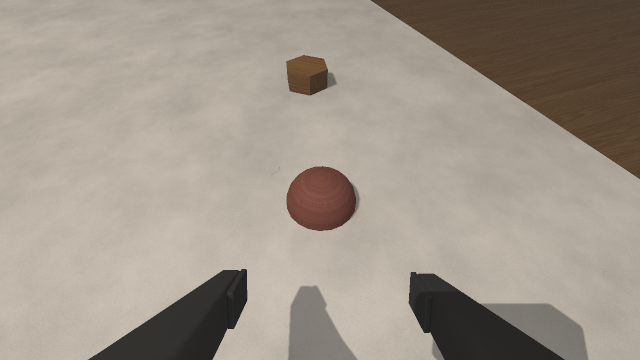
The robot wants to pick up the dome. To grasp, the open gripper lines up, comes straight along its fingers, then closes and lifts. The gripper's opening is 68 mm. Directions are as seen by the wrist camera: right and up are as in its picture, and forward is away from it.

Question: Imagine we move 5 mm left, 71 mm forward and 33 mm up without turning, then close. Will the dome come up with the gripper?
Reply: No.
